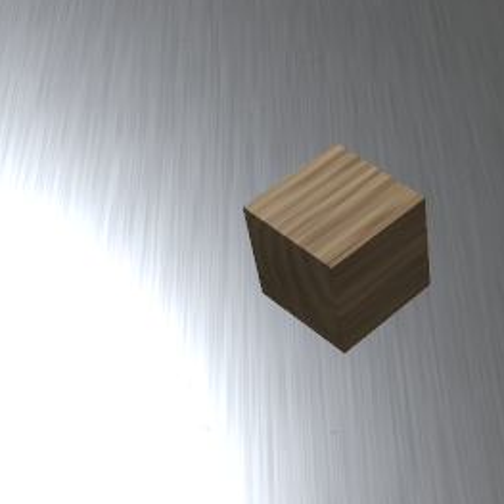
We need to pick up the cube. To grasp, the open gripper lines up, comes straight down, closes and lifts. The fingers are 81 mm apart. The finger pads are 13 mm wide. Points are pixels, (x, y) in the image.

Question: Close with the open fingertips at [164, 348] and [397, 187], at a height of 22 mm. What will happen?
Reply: It's held firmly, and lifts cleanly.
